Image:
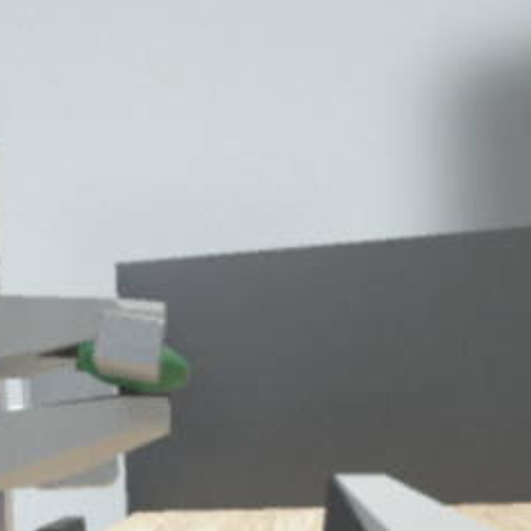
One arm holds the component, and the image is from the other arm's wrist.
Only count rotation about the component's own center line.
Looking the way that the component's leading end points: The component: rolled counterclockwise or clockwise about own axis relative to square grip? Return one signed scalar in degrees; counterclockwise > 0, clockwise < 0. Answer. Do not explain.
+13
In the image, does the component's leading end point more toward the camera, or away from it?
toward
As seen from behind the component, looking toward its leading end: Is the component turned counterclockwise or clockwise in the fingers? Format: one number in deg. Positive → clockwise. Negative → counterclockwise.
-13
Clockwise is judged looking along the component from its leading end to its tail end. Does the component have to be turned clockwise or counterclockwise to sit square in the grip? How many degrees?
13° counterclockwise
